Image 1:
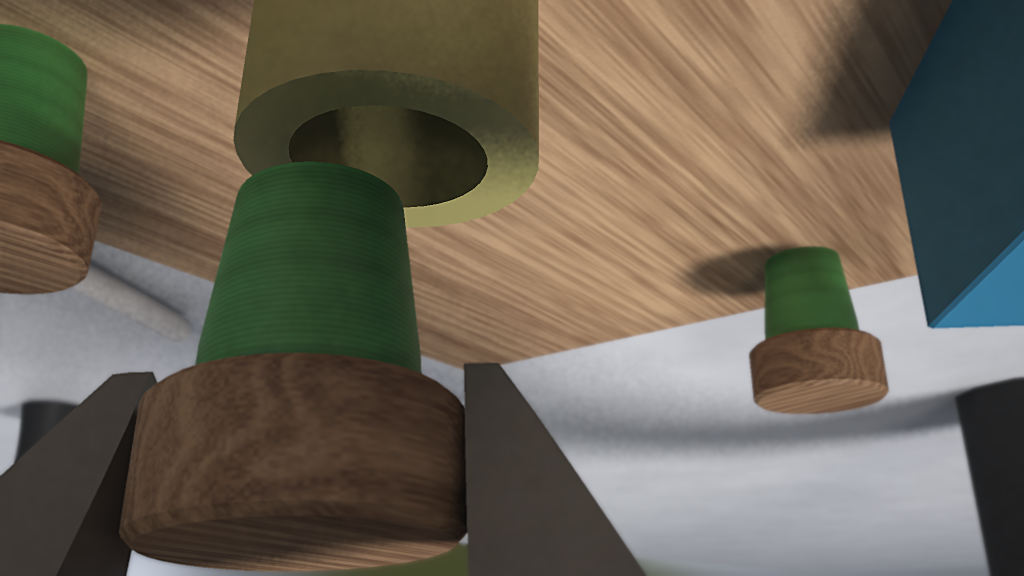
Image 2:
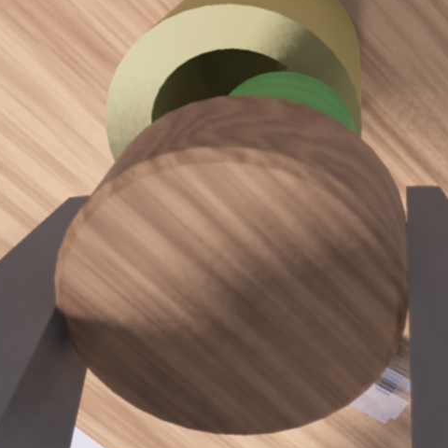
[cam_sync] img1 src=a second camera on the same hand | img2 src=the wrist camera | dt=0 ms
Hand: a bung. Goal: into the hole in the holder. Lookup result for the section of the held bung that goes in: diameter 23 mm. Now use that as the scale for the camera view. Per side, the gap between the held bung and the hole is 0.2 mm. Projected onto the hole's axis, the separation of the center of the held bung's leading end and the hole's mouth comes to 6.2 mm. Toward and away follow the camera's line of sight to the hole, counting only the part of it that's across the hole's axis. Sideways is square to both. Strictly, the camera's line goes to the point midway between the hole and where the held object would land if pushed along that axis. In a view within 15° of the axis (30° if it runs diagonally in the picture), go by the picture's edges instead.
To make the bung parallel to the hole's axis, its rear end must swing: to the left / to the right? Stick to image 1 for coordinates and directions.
Left
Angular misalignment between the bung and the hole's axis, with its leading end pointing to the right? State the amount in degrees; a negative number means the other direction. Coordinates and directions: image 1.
-2
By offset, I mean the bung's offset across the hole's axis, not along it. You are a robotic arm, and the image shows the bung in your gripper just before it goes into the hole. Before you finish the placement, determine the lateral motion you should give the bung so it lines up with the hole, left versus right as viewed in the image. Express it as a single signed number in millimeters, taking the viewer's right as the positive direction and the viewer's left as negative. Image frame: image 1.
+7.3 mm
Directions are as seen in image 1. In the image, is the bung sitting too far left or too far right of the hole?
Left
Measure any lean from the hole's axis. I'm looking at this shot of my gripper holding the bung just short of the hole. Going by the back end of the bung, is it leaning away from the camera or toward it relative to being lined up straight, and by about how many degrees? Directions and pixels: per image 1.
Toward the camera, 5°
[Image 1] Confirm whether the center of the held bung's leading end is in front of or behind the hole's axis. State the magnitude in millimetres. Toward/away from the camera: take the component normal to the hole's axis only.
1.8 mm behind
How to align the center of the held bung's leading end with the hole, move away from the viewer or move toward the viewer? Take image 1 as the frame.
Toward
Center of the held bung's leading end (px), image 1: (321, 208)
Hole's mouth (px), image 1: (389, 161)
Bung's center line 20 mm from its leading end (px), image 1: (311, 370)
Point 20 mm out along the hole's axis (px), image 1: (378, 320)
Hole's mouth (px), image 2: (236, 128)
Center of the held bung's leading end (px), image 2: (286, 137)
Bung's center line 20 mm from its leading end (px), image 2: (263, 211)
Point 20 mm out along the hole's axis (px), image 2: (212, 183)
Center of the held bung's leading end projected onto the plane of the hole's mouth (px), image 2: (289, 122)
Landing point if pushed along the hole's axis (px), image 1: (326, 162)
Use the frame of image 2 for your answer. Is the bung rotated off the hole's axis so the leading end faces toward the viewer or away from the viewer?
Toward
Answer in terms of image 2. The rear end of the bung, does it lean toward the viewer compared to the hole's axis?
No
